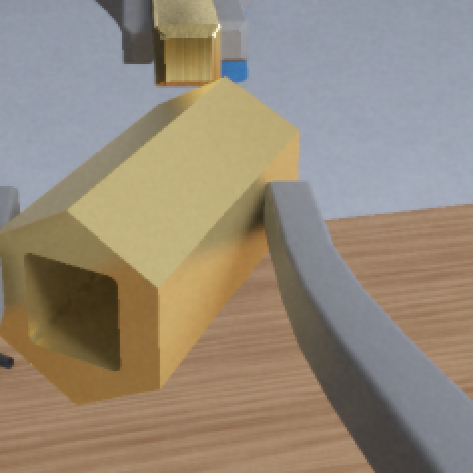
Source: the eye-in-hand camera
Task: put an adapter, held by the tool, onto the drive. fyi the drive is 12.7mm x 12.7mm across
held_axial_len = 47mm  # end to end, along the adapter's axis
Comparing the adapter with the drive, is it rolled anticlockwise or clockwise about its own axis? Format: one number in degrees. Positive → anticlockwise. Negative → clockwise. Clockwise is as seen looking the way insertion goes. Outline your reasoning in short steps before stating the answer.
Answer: Across its leading end, its midline runs from [160, 142] to [298, 171]
Matched to the drive, that would run from [160, 142] to [298, 171]
So it's rolled about 0°
Answer: 0

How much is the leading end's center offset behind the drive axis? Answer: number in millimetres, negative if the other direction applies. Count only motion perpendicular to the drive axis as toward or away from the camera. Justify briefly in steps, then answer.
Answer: Leading end at [226, 156], drive at [188, 59]
Gap along the axis ≈ 32.8 mm
Pushed straight on, it lands at [210, 79]
Its miss has a component of 22.8 px away from the viewer
Scale that way ≈ 4.93 px/mm
Offset = 22.8 / 4.93 = 4.6 mm
Answer: +4.6

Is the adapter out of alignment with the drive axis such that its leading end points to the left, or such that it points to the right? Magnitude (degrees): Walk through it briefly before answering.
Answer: Leading end at [226, 156]
30 mm back along its center line: [138, 244]
If it were straight, that would be at [248, 259]
The difference has a component of 106.7 px to the left
At about 7.6 px/mm, that's 106.7 / 7.6 = 14.0 mm
Its tail end leans asin(14.0 / 30) = 28° that way, so its leading end points to the right
Answer: Right, 28°
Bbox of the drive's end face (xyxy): [160, 32, 216, 86]
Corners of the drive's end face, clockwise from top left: [160, 34], [216, 32], [216, 84], [161, 86]
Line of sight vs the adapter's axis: 34°
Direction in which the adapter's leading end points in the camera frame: [0.51, -0.29, 0.81]
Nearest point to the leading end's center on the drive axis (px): [201, 133]
